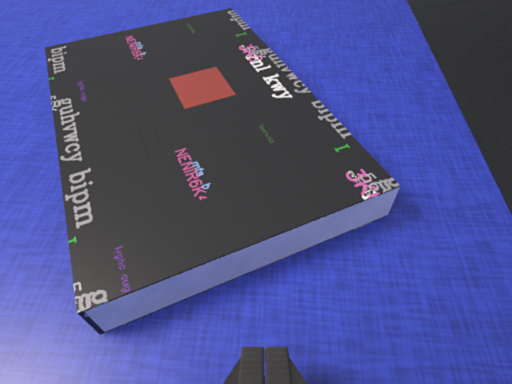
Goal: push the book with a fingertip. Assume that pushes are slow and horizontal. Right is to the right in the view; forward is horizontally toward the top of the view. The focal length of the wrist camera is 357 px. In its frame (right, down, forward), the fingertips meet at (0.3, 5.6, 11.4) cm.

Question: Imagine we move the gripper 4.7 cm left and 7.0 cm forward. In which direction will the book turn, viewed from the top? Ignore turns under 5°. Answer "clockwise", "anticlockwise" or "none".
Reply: clockwise

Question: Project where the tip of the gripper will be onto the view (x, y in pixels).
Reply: (156, 197)

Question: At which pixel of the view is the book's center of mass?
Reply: (187, 117)
